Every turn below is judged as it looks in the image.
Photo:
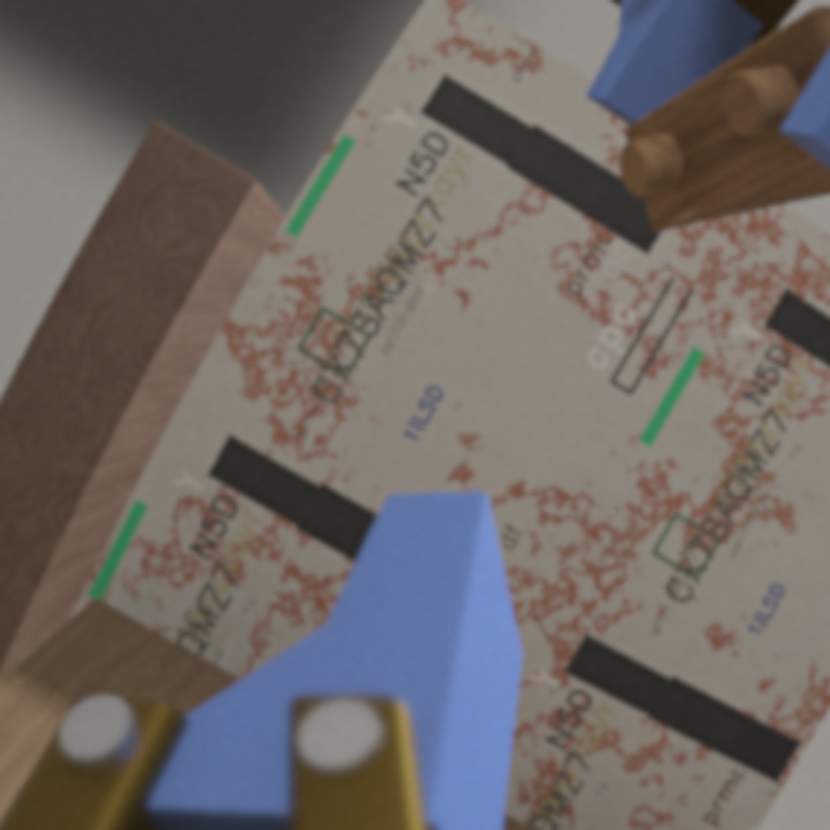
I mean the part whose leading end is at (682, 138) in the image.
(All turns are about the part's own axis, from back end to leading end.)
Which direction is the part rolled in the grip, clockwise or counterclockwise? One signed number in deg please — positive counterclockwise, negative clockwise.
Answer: 23
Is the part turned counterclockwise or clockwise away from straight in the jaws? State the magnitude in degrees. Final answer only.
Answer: counterclockwise, 23°
